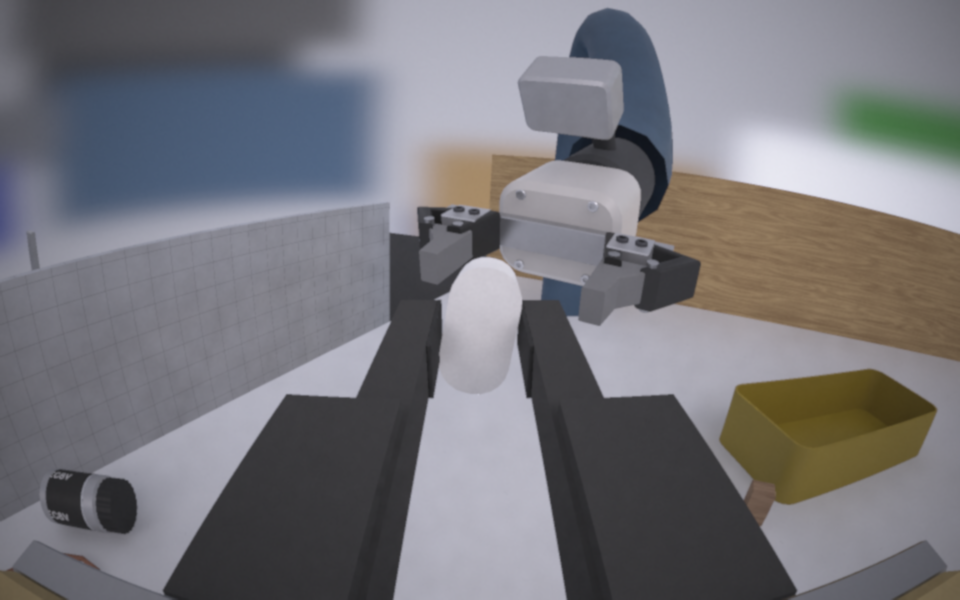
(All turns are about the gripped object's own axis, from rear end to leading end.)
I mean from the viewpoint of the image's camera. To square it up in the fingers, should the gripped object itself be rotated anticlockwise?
Yes
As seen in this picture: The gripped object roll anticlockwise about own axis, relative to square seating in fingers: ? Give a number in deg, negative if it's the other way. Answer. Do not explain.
-10.2
